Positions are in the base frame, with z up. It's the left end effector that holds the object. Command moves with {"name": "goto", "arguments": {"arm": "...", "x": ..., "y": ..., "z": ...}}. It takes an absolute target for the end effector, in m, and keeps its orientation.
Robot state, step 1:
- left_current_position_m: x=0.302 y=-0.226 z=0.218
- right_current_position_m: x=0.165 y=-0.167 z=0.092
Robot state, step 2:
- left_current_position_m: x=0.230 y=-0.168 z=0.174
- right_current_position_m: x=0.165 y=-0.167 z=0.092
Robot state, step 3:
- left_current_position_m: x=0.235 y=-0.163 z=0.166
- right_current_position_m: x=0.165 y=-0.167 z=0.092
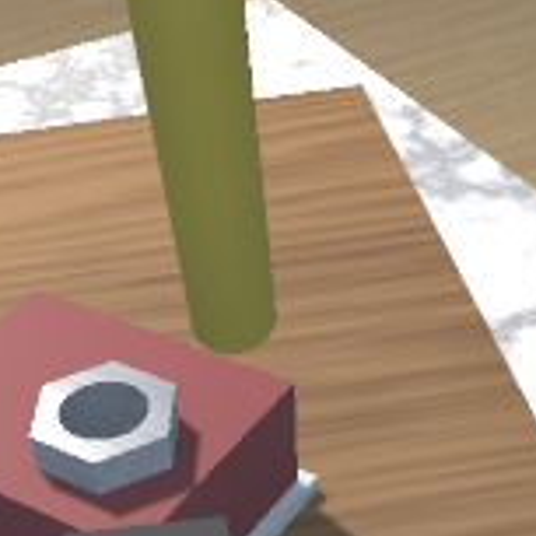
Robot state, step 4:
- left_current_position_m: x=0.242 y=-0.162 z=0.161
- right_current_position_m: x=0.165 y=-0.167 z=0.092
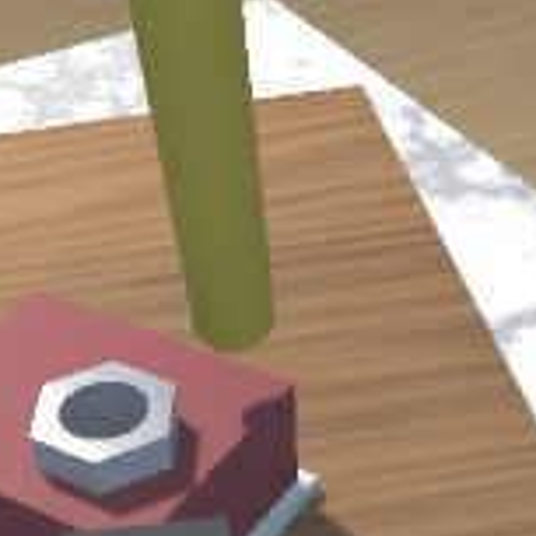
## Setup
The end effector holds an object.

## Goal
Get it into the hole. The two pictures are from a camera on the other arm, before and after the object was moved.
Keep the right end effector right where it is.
{"name": "goto", "arguments": {"arm": "right", "x": 0.165, "y": -0.167, "z": 0.092}}
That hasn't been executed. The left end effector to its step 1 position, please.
{"name": "goto", "arguments": {"arm": "left", "x": 0.302, "y": -0.226, "z": 0.218}}
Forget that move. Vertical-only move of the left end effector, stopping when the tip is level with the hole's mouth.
{"name": "goto", "arguments": {"arm": "left", "x": 0.242, "y": -0.162, "z": 0.154}}
